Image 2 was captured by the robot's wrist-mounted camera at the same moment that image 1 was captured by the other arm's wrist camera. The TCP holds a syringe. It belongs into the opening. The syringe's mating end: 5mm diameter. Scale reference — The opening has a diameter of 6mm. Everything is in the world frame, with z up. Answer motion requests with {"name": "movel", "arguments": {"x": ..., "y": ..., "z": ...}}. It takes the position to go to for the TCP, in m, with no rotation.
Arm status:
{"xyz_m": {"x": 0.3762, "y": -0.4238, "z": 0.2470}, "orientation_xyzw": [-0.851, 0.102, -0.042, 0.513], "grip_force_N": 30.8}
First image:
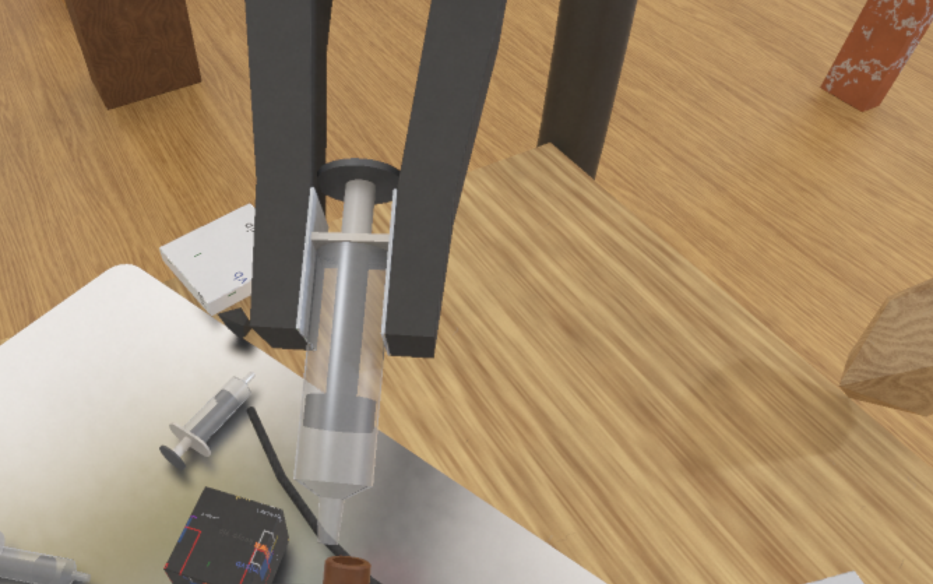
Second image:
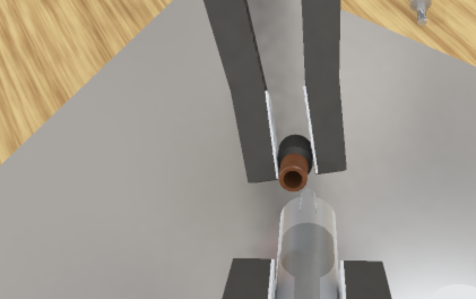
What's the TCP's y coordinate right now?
-0.4238 m
